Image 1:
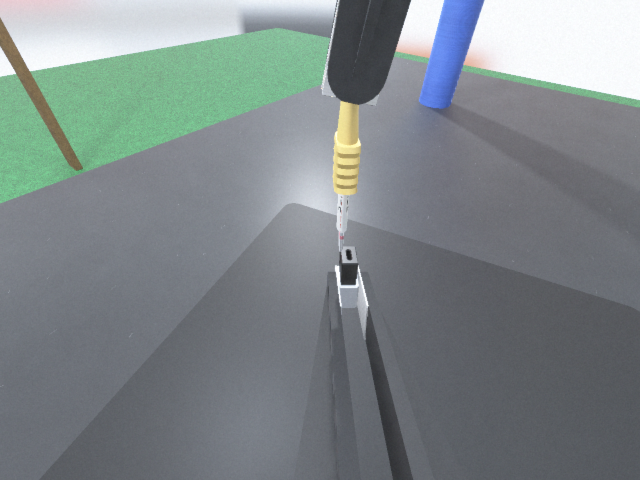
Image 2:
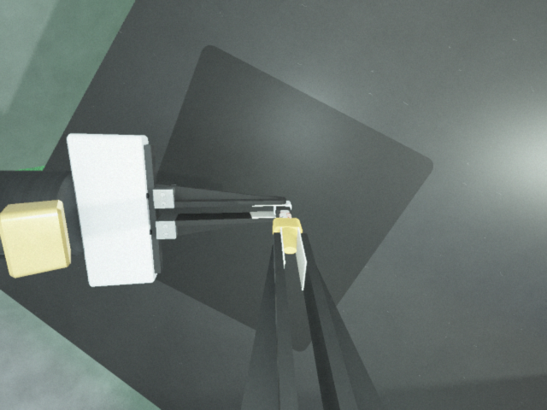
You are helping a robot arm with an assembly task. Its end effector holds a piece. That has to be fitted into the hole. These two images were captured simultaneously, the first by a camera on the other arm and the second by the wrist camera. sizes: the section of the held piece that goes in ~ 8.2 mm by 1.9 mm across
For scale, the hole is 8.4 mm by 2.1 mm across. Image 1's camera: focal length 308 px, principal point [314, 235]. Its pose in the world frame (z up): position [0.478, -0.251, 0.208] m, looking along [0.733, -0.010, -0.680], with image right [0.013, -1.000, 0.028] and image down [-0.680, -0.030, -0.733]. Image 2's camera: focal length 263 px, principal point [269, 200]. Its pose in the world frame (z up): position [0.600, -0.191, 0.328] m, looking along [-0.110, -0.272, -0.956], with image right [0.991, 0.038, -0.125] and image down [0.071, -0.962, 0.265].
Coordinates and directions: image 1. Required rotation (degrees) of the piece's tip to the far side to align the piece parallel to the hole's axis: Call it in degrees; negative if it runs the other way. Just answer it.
-2
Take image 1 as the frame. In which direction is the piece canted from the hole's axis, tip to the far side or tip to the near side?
Far side
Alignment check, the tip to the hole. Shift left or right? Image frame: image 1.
Right
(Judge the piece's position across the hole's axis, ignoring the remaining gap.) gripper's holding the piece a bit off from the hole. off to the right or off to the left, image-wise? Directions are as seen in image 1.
to the left
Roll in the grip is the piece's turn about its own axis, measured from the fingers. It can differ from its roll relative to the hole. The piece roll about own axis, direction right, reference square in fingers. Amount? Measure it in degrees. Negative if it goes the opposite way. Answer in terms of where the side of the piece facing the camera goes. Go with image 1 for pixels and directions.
0
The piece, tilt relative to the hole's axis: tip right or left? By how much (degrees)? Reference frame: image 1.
0 degrees
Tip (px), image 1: [340, 248]
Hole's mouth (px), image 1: [348, 254]
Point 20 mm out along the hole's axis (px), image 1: [351, 221]
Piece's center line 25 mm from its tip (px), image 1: [342, 206]
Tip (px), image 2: [284, 210]
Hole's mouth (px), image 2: [283, 214]
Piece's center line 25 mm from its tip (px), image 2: [285, 219]
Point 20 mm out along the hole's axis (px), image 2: [285, 221]
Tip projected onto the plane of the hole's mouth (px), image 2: [284, 209]
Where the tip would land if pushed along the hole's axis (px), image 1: [339, 254]
